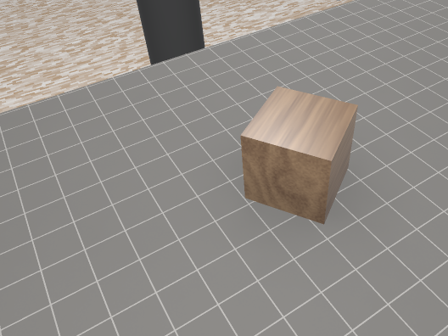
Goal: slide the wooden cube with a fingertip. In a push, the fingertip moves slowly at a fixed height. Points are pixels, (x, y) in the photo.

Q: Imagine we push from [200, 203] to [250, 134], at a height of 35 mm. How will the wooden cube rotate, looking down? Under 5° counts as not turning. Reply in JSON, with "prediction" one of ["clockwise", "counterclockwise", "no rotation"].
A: {"prediction": "clockwise"}

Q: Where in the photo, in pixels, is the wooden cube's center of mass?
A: [299, 152]

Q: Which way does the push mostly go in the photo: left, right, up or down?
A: up
